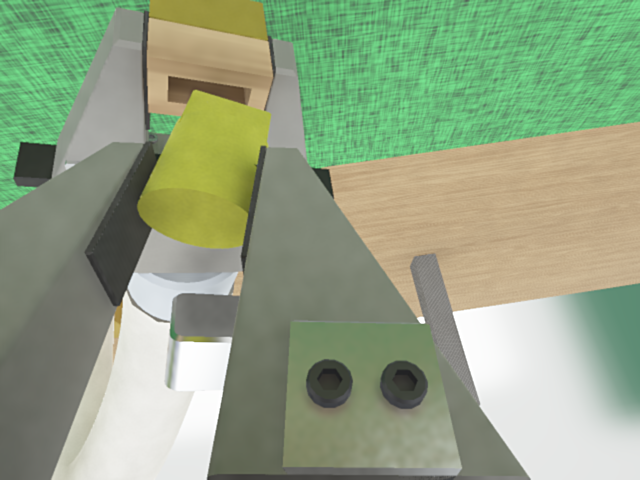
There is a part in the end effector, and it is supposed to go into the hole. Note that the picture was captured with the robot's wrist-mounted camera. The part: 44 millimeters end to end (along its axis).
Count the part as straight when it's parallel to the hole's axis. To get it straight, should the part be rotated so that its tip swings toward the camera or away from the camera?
Toward the camera
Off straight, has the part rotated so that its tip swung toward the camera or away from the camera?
Away from the camera
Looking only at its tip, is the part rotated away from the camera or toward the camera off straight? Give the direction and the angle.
Away from the camera, 17°
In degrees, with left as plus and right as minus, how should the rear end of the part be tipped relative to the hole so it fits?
-11°
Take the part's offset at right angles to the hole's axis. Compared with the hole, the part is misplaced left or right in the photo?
Right
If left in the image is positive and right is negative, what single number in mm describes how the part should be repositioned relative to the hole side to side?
+5.6 mm
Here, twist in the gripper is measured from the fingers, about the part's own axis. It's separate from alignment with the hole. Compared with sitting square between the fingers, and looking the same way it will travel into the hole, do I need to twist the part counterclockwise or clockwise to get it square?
counterclockwise
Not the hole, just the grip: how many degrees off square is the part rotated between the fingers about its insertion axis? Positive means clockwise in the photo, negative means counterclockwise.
16°
